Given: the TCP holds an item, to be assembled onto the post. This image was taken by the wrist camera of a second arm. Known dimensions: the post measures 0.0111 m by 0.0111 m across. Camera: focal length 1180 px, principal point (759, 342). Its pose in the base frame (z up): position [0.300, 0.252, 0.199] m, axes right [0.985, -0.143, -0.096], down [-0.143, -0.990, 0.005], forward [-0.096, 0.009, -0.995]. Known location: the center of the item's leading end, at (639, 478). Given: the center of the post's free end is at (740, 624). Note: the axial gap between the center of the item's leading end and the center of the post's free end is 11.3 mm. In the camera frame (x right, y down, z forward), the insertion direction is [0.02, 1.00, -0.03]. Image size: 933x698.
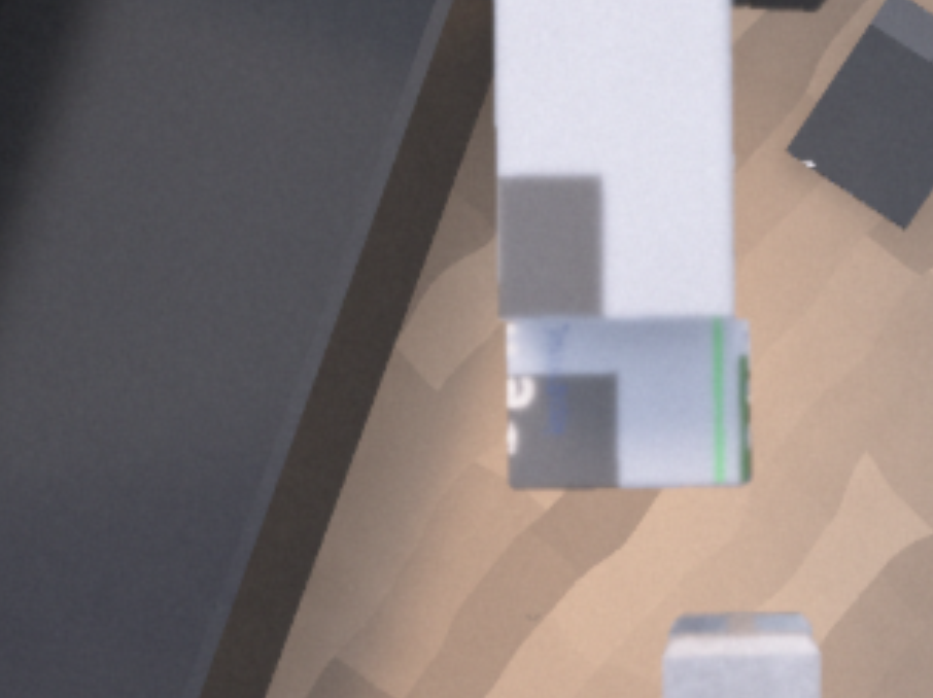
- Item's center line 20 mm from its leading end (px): (635, 207)
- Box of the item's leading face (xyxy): [505, 467, 752, 490]
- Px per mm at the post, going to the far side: 2.8
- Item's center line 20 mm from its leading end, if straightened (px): (635, 207)
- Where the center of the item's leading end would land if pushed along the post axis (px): (641, 632)
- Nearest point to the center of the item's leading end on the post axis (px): (738, 473)

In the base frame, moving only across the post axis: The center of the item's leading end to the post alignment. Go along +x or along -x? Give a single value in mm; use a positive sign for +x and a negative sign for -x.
6.9

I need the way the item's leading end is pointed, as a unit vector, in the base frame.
[-0.12, -0.99, 0.03]

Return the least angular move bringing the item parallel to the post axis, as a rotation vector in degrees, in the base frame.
[0, 0, 0]

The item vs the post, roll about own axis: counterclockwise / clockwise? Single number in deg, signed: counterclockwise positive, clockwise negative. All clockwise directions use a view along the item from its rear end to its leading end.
0.0

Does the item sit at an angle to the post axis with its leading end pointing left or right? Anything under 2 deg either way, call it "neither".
neither

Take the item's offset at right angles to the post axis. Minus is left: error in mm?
-7.4 mm

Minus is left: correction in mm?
7.4 mm

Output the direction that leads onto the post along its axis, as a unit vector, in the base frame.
[-0.12, -0.99, 0.03]
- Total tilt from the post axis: 0.0 deg
